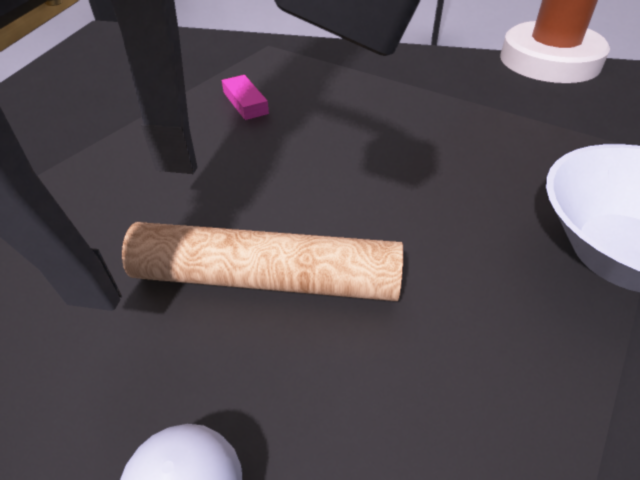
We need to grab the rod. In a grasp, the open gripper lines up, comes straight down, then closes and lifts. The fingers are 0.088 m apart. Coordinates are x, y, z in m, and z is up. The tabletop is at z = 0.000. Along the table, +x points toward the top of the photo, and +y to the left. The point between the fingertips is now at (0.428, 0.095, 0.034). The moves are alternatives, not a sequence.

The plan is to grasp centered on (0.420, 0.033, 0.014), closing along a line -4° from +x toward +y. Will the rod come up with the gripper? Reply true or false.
true

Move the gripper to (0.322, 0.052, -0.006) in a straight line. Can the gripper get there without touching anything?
No.

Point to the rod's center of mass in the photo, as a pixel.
(264, 260)

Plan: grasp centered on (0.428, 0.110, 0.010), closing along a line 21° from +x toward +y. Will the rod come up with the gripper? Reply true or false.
false

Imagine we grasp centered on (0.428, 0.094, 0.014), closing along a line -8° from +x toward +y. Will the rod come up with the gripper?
Yes.

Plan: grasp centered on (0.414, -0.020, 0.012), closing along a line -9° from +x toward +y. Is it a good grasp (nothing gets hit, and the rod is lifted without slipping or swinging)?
Yes
